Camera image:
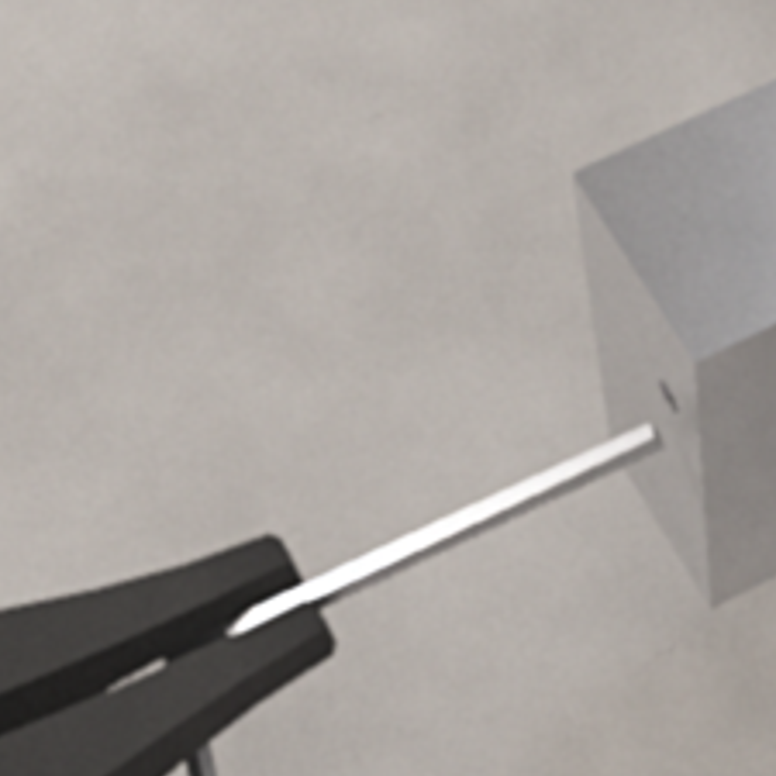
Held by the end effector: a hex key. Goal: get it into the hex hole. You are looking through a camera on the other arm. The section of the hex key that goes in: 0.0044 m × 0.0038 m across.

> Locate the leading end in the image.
(657, 435)

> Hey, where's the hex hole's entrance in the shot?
(669, 397)

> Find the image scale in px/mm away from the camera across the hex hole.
1.6

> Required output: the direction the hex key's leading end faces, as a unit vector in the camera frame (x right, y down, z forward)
[0.90, -0.41, -0.13]

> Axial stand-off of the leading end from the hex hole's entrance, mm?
2.6 mm

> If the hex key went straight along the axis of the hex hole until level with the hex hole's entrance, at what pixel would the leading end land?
(674, 427)

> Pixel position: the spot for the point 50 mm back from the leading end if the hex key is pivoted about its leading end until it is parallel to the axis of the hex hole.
(324, 599)

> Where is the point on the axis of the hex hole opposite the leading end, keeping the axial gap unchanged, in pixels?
(652, 405)

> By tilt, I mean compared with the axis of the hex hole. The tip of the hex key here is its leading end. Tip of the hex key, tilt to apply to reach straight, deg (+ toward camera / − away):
-20°

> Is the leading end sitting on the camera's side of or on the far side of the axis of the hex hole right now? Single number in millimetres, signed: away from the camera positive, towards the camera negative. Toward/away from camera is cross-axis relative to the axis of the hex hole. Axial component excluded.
5.7

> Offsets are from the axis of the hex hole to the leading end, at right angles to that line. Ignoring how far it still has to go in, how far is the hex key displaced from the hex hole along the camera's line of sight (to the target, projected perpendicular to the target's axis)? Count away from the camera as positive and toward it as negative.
+5.7 mm

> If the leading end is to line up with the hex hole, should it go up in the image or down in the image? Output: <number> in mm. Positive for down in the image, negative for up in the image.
-4.0

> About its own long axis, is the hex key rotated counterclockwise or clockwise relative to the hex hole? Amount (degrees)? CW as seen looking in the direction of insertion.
Hard to tell from this view: somewhere between 2° clockwise and 48° counterclockwise. I'd look again from closer, or from another side.
